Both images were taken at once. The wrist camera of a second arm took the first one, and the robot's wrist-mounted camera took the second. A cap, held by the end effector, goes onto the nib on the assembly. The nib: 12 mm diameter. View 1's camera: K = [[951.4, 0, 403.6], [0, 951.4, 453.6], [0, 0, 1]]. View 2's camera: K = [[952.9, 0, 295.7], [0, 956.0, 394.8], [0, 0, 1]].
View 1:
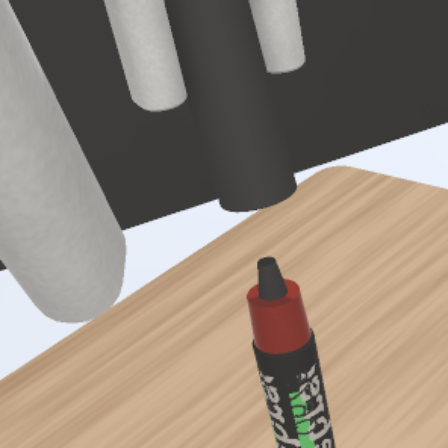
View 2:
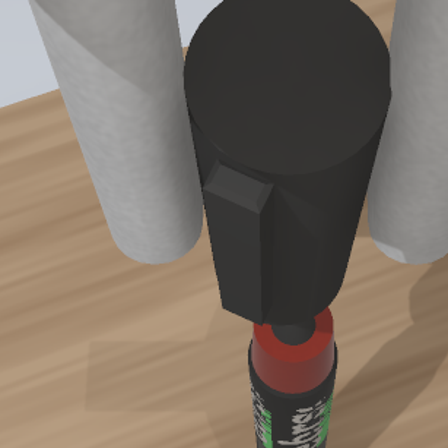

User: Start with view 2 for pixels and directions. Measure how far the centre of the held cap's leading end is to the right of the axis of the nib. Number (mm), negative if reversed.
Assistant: -1.6

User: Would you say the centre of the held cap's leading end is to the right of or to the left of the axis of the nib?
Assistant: left

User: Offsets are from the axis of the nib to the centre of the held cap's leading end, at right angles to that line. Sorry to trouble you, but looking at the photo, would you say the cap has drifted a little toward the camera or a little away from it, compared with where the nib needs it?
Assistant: toward

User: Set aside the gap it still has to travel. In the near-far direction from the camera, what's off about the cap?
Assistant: It's too near the camera.

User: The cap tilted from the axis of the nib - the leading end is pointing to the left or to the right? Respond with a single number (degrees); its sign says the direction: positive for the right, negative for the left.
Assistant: -1

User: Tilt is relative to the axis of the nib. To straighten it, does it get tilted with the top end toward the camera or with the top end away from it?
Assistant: Top away

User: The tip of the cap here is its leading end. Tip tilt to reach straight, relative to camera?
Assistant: 8° toward the camera.
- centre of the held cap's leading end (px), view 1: (259, 196)
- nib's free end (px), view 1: (266, 261)
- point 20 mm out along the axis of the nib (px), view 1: (245, 165)
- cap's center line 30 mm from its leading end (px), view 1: (211, 28)
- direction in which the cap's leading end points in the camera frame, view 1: [0.19, 0.80, 0.56]
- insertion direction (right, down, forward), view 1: [0.09, 0.74, 0.66]
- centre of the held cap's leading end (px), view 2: (280, 262)
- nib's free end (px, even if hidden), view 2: (293, 302)
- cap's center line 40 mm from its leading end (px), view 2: (288, 85)
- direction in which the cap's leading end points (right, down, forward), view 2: [-0.03, 0.18, 0.98]
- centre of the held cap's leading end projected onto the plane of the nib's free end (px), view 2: (281, 309)
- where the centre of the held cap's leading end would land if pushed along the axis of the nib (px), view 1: (271, 256)

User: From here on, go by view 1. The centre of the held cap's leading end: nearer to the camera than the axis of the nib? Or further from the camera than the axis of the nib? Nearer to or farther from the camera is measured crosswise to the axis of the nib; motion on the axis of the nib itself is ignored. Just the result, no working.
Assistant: further

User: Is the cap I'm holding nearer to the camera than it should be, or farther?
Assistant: It's farther than it should be.

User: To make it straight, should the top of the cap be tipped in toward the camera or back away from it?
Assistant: It should be tipped 8 degrees in toward the camera.
